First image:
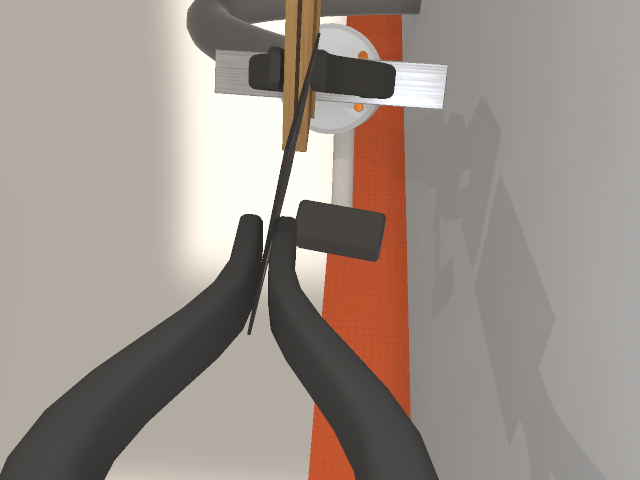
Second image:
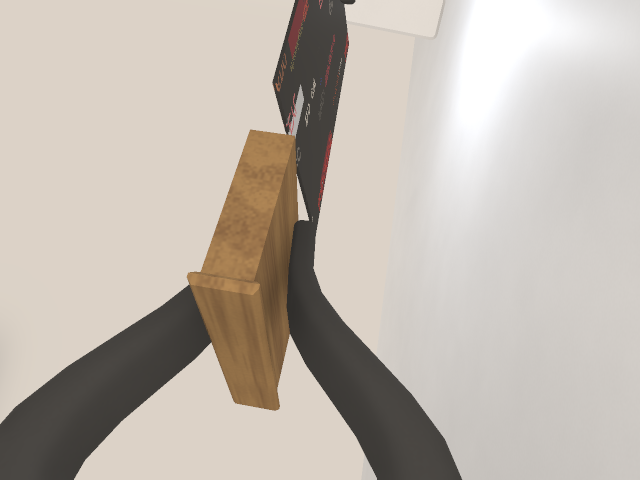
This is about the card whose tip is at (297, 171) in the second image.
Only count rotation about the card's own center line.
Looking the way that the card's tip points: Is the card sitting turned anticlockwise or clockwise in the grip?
clockwise

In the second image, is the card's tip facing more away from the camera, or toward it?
toward
